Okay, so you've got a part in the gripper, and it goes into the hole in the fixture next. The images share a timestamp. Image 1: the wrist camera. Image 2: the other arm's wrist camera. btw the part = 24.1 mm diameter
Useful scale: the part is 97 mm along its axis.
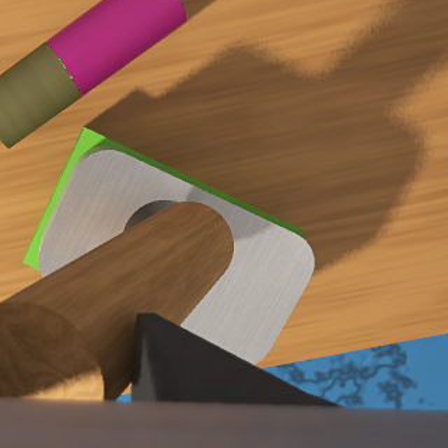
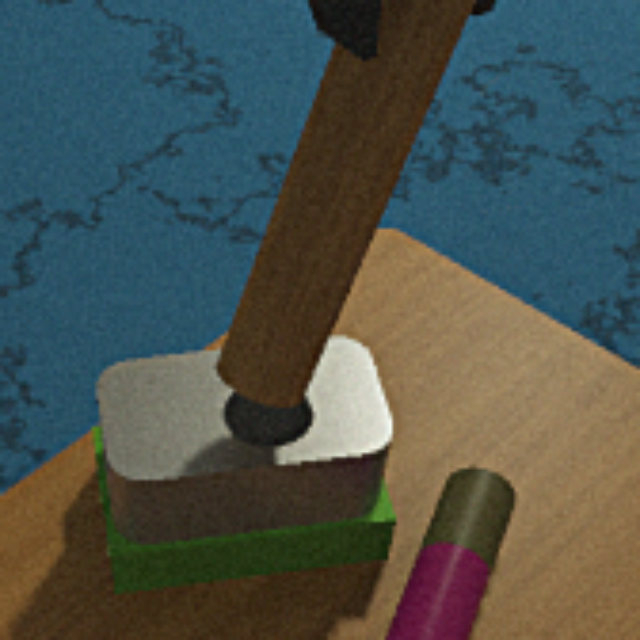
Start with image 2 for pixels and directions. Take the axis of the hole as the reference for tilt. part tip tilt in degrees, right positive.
-17
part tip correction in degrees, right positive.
17
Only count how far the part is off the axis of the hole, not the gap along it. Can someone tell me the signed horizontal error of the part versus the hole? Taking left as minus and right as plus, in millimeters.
-3 mm
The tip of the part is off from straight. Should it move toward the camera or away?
away
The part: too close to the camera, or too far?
Too close
